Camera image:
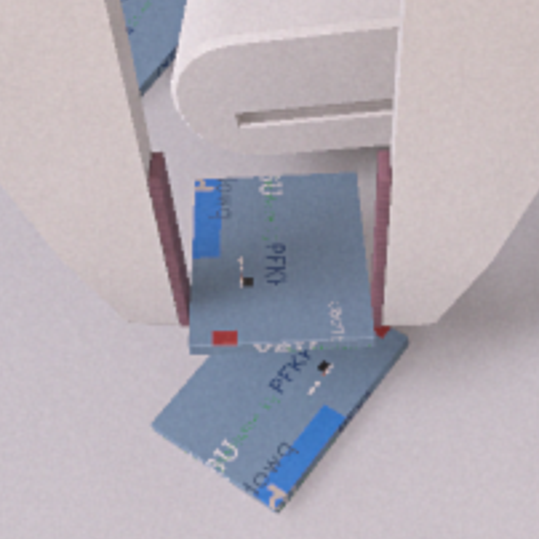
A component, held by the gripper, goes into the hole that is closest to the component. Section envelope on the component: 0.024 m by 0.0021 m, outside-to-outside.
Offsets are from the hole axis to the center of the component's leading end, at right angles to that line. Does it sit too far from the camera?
Yes.
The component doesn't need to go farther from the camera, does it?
No, it doesn't.
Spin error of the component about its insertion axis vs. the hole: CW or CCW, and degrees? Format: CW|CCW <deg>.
CW 10
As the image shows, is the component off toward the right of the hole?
No
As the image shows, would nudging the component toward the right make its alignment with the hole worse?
No
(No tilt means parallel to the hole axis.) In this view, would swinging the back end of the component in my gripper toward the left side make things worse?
No
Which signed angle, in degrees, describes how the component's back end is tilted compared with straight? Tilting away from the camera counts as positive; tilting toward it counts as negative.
-8°
